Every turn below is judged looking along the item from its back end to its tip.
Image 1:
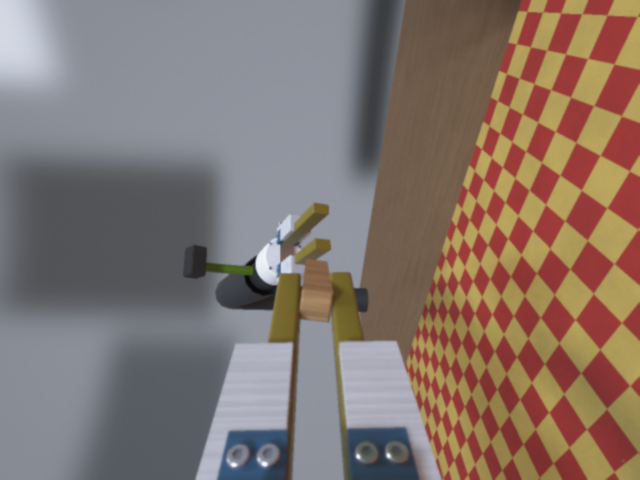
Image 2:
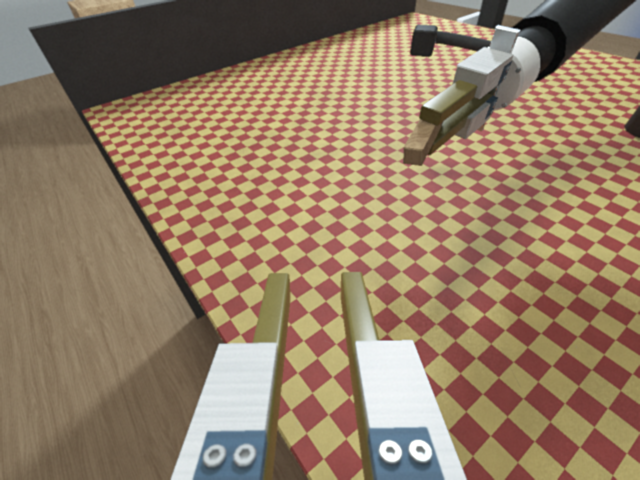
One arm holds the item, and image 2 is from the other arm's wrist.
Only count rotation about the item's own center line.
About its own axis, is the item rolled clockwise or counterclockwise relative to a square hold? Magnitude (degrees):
Clockwise, 8°
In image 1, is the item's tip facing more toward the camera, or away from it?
Away
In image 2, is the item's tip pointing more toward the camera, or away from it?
Toward
